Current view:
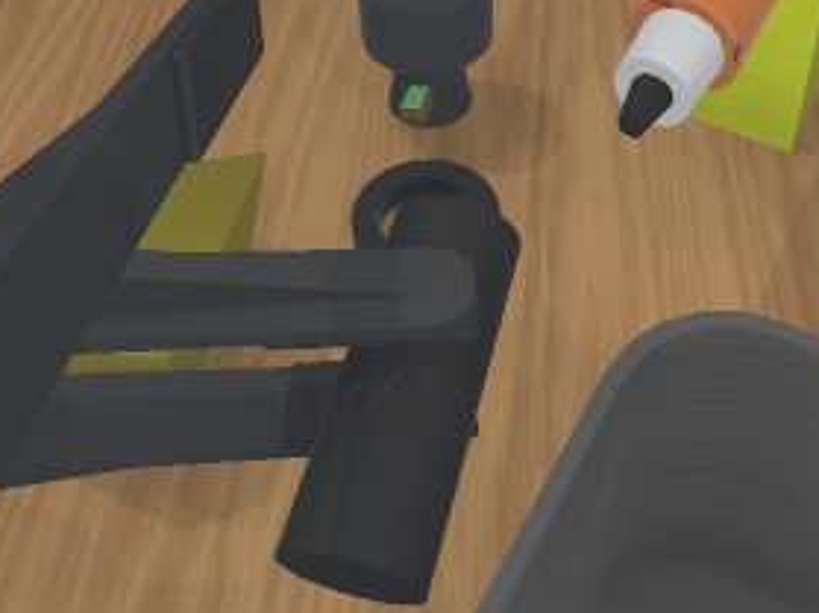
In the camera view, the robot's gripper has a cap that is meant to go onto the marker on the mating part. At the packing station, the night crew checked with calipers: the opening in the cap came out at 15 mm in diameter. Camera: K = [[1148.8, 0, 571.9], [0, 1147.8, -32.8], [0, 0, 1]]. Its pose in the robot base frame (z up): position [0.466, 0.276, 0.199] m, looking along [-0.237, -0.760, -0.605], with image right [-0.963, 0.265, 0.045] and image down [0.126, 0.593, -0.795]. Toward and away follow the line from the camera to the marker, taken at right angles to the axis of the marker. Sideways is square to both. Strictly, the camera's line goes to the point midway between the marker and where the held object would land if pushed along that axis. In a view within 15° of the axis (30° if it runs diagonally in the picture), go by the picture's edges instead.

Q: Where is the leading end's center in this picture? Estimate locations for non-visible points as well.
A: [459, 228]
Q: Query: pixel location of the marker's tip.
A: [630, 126]
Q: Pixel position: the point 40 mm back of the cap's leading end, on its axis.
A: [360, 546]
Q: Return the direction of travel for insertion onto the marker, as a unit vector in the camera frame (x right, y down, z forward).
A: [0.44, -0.53, 0.73]
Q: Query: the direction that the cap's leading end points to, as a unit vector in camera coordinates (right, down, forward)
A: [0.21, -0.74, 0.64]
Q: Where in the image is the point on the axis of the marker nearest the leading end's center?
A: [535, 274]
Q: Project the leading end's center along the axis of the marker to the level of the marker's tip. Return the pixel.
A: [562, 88]
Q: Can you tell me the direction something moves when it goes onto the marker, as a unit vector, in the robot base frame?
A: [-0.66, -0.75, 0.00]
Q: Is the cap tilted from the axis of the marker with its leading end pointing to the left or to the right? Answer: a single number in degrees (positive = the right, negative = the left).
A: -17
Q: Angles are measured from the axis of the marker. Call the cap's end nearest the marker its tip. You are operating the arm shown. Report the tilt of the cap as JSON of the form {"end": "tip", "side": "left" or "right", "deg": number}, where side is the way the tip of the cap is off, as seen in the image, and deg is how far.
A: {"end": "tip", "side": "left", "deg": 17}
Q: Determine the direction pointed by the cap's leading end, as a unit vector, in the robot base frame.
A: [-0.45, -0.87, 0.21]
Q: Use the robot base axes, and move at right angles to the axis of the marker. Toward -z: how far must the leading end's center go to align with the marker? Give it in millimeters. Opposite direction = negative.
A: 2.6
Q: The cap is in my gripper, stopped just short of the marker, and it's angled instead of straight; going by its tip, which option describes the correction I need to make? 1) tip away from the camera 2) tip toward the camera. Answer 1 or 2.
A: 1
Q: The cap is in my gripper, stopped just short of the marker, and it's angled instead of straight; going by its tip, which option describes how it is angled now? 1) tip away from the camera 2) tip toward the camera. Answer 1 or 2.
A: 2
